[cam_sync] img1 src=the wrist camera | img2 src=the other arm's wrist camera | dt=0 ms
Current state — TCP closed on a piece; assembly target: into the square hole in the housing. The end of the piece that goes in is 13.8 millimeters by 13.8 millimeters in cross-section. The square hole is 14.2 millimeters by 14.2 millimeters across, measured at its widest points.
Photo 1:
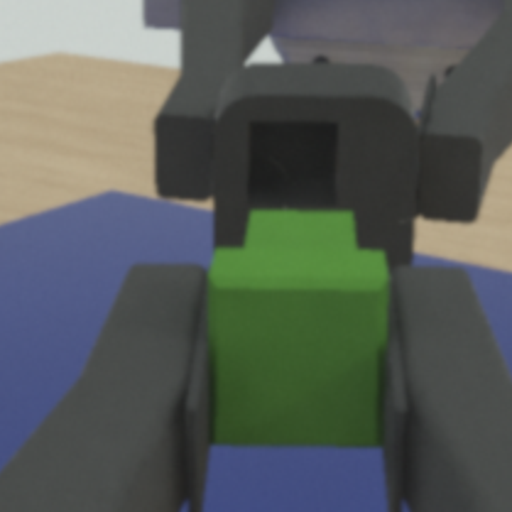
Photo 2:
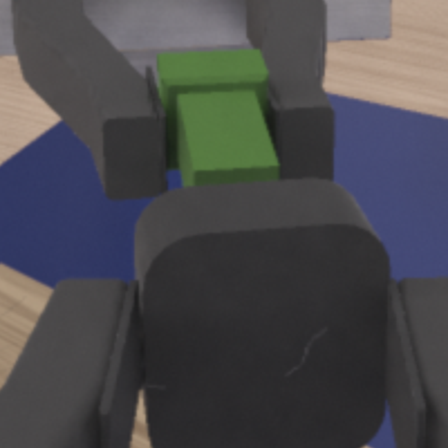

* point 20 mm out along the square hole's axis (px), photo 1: x=290, y=217
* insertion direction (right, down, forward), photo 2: [0.19, 0.30, -0.93]
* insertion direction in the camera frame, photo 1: [-0.02, -0.32, 0.95]
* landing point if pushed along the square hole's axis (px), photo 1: x=302, y=183
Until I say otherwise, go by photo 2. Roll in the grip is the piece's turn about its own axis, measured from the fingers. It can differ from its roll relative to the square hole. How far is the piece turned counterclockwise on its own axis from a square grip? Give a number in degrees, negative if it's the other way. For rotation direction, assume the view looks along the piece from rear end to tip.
0.0
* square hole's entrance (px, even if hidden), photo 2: x=274, y=255
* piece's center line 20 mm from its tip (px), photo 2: x=220, y=144
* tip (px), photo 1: x=301, y=260
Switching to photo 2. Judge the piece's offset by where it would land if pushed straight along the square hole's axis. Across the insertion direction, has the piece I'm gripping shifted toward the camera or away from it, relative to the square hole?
It has shifted away from the camera.
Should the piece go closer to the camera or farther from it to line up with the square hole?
Closer
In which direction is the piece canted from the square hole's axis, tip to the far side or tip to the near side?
far side
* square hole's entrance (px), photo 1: x=292, y=163
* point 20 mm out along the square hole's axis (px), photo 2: x=251, y=200
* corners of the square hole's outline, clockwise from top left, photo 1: x=247, y=120, x=338, y=122, x=336, y=205, x=246, y=204
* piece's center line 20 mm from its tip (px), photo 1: x=299, y=307
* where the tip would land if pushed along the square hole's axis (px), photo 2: x=263, y=277
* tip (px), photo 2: x=236, y=204
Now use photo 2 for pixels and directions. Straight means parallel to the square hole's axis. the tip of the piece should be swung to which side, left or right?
right
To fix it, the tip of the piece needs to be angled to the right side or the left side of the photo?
It needs to be angled to the right side.
